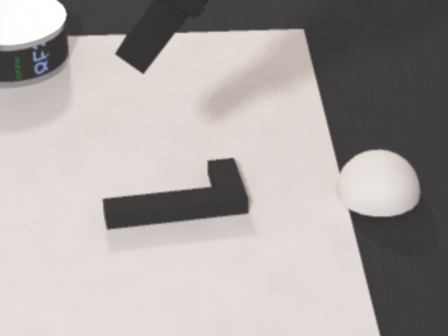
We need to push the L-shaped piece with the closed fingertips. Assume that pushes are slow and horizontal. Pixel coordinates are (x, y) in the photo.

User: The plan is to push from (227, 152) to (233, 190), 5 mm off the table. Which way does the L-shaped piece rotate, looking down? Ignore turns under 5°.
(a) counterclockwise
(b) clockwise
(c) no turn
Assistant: b
